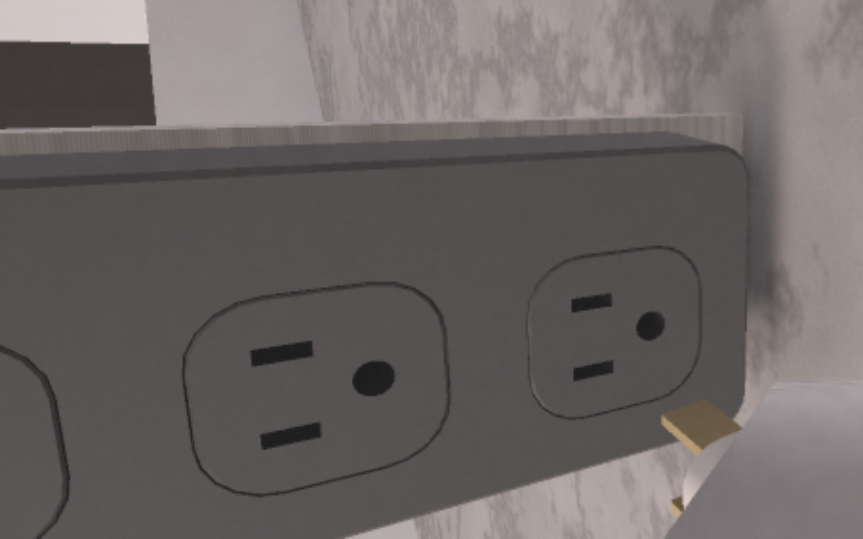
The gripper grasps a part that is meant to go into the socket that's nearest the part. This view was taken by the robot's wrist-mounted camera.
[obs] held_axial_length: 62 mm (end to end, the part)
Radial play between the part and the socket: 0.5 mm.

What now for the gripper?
Twist the part 6° clockwise, as seen from its back end. Shift the part 4.3 mm right and 0.7 mm up in the image. Then slide it straight in.
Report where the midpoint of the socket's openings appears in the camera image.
(620, 331)
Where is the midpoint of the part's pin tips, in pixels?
(720, 440)
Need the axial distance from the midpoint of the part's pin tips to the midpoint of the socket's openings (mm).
43.9
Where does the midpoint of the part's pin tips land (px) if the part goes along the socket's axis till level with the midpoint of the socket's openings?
(597, 341)
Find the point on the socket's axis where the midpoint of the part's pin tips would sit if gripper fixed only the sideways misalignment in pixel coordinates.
(747, 426)
